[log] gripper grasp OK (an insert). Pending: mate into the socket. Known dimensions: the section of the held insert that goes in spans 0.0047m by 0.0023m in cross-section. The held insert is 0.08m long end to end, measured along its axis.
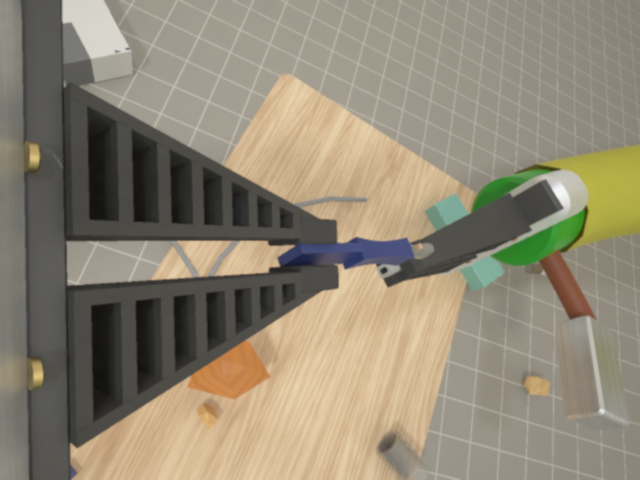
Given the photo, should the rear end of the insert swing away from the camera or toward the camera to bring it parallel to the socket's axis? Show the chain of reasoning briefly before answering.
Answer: Tip at x=429, y=250
50 mm back along its center line: x=355, y=253
If it were straight, that would be at x=342, y=283
The difference has a component of 19.5 px toward the camera
At about 1.89 px/mm, that's 19.5 / 1.89 = 10.3 mm
Its rear end leans asin(10.3 / 50) = 12° that way, so its tip points away from the camera
Final answer: Away
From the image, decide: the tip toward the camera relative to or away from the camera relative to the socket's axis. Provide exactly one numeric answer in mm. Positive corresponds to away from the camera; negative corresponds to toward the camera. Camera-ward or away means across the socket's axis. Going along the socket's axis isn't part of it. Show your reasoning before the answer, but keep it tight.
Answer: Tip at x=429, y=250, socket at x=383, y=270
Gap along the axis ≈ 0.7 mm
Pushed straight in, it lands at x=430, y=250
Its miss has a component of 50.3 px toward the camera
Scale that way ≈ 1.67 px/mm
Offset = 50.3 / 1.67 = 30.1 mm
Final answer: -30.1
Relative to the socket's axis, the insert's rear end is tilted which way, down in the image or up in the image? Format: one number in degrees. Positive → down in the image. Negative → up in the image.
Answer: -9
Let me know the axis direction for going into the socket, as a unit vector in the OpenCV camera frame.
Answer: [0.77, -0.22, 0.60]
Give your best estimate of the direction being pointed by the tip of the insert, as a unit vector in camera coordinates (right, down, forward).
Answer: [0.68, 0.00, 0.73]
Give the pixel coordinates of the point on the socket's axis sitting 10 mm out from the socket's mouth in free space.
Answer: x=369, y=276
